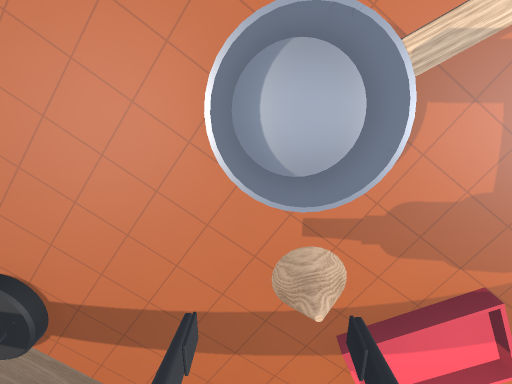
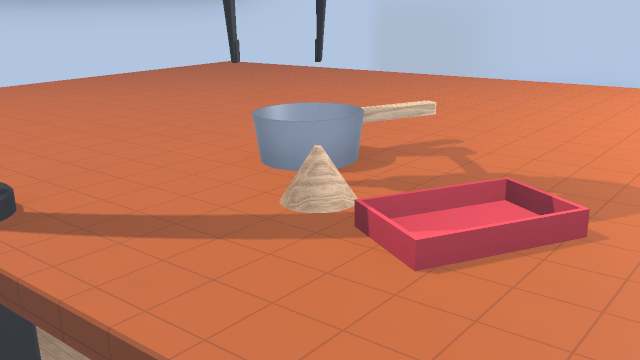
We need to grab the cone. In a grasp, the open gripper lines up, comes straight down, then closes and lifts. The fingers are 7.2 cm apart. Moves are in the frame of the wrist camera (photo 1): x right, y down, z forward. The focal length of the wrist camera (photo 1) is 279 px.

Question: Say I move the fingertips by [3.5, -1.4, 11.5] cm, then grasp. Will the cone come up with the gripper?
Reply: No

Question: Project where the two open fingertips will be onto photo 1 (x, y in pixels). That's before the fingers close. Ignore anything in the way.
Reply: [263, 248] and [344, 249]

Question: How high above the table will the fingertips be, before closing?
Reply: 0.3 cm
